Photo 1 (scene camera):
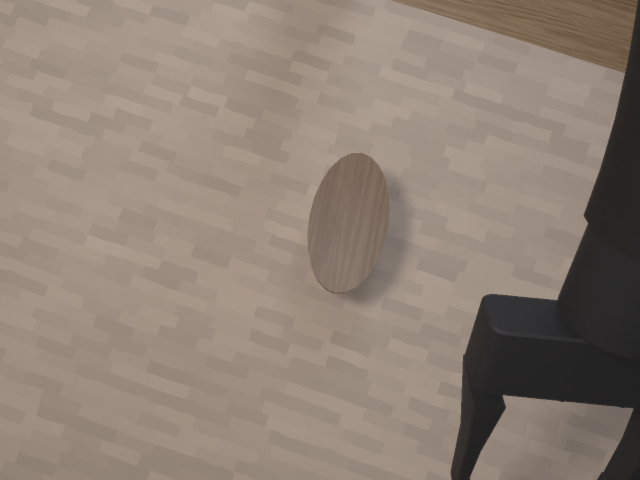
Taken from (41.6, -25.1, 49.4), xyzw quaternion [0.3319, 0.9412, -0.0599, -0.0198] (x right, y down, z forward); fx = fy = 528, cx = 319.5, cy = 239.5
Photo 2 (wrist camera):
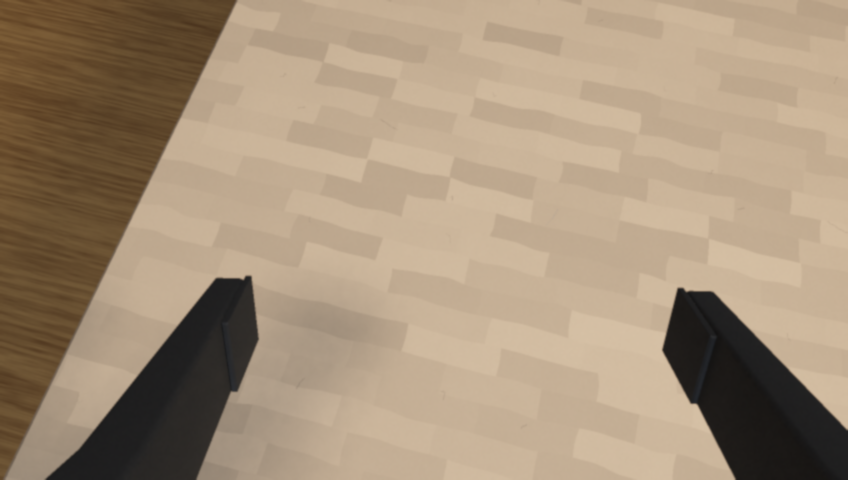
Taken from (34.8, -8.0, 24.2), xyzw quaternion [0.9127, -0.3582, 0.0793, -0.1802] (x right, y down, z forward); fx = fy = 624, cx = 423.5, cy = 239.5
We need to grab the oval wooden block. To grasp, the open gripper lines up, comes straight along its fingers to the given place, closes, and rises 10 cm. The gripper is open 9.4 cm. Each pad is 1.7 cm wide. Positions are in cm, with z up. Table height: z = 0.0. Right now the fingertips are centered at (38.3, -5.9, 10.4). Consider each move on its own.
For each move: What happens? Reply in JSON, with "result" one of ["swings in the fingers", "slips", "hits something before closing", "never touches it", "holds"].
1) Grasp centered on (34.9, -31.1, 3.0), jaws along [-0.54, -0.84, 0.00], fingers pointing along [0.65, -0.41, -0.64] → {"result": "hits something before closing"}
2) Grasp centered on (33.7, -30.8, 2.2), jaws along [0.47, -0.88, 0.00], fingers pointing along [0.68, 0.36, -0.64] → {"result": "holds"}
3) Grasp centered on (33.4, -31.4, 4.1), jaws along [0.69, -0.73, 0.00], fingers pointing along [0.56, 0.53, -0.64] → {"result": "slips"}
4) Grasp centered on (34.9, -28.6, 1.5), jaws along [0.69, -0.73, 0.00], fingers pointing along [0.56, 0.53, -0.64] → {"result": "holds"}
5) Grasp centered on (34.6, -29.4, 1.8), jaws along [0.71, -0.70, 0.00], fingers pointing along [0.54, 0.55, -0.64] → {"result": "holds"}
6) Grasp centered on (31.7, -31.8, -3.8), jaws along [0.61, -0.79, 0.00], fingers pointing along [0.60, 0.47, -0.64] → {"result": "hits something before closing"}
